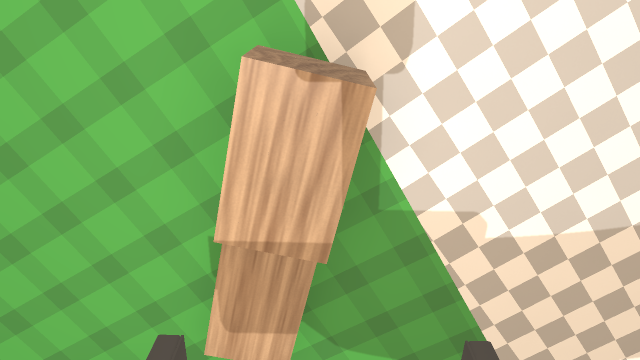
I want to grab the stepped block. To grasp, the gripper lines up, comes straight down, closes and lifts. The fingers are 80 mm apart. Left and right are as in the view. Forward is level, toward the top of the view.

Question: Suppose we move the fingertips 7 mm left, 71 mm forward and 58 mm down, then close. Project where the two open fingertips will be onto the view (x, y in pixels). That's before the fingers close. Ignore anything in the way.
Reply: (189, 74) and (416, 80)

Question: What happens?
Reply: It's held firmly, and lifts cleanly.
